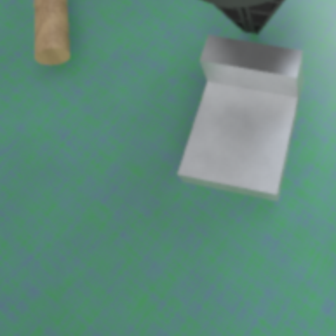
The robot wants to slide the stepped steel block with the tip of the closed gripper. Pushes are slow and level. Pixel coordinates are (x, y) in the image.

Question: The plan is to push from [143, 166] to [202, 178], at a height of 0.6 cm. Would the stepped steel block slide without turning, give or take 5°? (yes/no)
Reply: no
